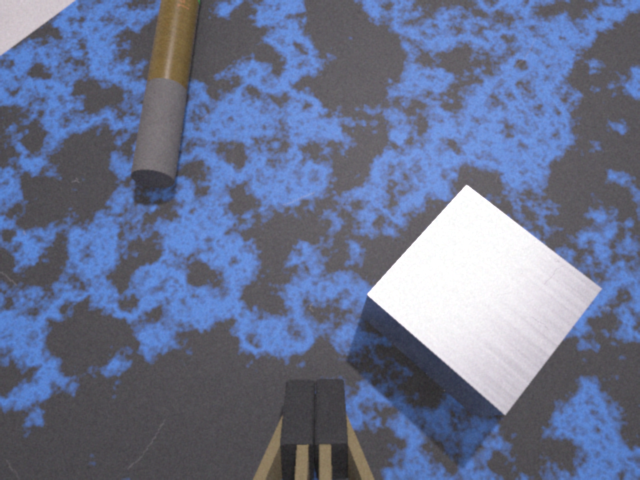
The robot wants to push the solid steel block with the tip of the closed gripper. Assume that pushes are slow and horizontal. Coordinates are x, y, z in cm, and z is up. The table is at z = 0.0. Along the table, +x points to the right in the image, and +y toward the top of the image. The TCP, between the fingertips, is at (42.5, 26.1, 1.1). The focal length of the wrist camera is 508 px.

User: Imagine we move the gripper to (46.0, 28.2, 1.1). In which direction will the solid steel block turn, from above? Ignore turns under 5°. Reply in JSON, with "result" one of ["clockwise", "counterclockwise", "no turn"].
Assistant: {"result": "no turn"}

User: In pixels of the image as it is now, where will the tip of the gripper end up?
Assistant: (421, 332)

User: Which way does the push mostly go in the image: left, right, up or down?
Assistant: right

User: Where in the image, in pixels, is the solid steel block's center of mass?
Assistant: (469, 303)

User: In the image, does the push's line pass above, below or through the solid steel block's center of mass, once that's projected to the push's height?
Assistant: Through it
